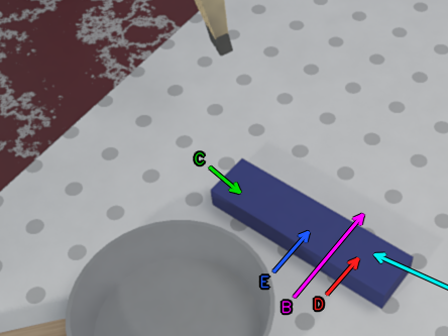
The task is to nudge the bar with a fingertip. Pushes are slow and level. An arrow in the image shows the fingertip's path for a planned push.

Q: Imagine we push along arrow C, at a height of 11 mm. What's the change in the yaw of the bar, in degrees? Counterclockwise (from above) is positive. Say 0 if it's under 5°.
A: 0
